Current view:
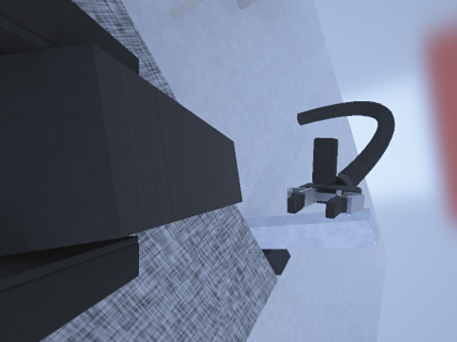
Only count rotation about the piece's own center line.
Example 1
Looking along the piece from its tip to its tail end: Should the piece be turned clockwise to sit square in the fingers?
No
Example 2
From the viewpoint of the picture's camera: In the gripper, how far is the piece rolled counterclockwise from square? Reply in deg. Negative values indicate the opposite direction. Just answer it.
9
